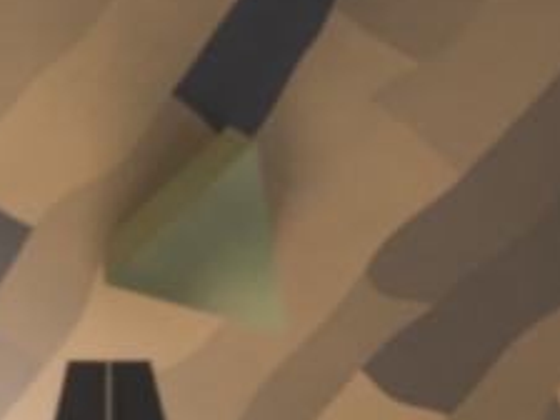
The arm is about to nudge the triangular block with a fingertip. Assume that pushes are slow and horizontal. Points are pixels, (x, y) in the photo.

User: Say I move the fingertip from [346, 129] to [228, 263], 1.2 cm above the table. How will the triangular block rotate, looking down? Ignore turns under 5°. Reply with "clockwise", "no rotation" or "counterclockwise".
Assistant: clockwise
